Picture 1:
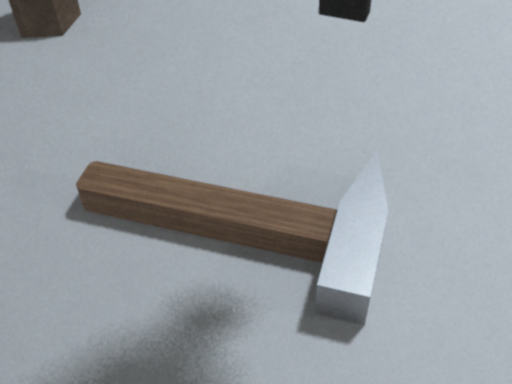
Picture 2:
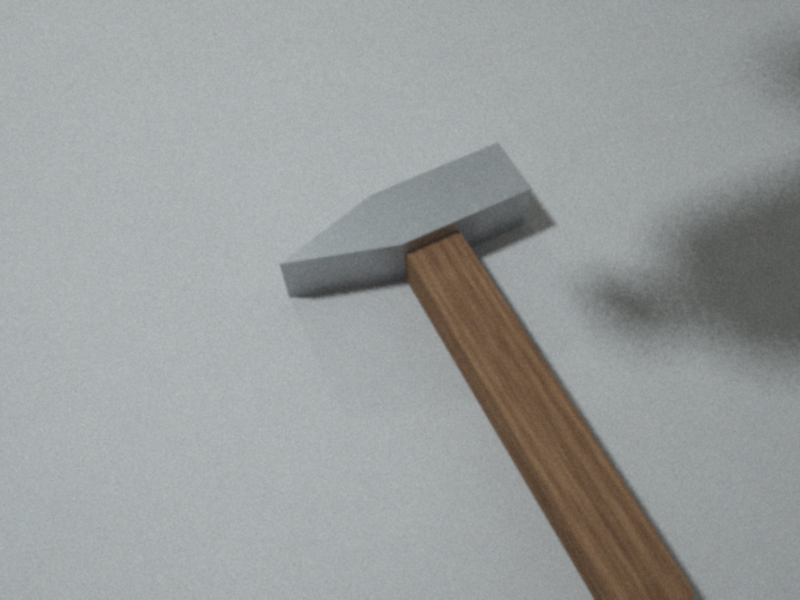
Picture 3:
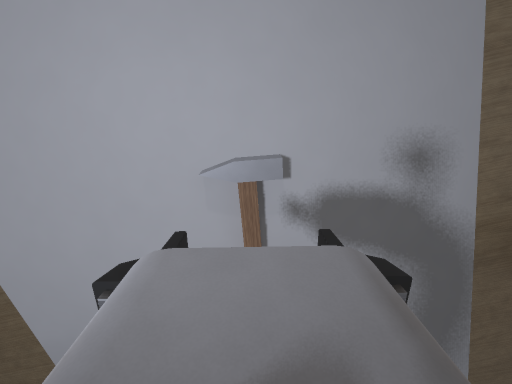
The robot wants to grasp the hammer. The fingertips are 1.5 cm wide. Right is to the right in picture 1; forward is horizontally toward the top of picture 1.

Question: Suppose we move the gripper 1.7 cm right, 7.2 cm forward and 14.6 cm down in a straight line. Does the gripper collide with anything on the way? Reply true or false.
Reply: false
